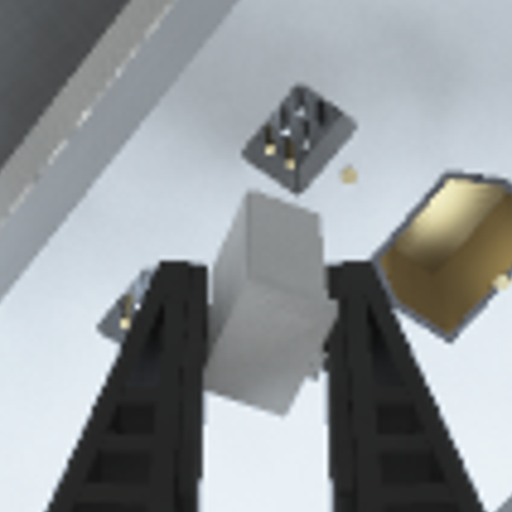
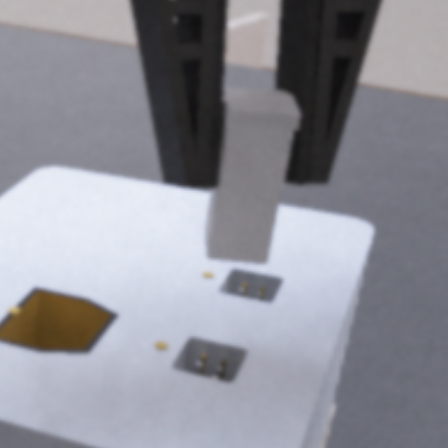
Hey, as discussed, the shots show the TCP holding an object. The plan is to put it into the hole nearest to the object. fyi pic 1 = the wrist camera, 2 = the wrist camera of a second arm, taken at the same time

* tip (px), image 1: (265, 243)
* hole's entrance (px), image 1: (299, 140)
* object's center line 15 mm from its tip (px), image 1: (266, 314)
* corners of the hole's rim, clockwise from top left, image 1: (299, 80), (361, 124), (299, 198), (237, 155)
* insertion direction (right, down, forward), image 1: [-0.01, -0.25, 0.97]
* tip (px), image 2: (234, 248)
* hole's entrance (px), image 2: (210, 358)
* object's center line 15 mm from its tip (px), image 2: (252, 148)
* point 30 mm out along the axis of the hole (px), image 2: (244, 161)
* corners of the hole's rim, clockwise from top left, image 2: (189, 335), (249, 349), (232, 384), (169, 368)
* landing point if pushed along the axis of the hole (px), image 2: (218, 338)
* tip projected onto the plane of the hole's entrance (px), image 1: (264, 186)
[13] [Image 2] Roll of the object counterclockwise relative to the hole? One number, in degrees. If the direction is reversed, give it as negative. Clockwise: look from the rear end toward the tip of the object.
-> +15
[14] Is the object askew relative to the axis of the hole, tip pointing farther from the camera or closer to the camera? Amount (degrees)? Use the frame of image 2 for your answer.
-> 0°
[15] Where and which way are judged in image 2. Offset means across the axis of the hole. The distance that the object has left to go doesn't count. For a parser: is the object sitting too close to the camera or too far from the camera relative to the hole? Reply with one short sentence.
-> It is too far from the camera.
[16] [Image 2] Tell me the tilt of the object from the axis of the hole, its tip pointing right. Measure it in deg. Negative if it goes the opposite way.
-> 0
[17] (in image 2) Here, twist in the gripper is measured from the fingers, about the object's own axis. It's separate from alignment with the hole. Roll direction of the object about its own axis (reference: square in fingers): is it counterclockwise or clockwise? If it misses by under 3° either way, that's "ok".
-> clockwise
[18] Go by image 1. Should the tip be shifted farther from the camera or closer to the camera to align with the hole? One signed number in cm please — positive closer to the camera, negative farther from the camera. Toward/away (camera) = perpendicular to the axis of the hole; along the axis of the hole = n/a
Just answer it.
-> +0.56
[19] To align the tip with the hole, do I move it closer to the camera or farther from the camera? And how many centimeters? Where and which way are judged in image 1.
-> 0.56 cm closer
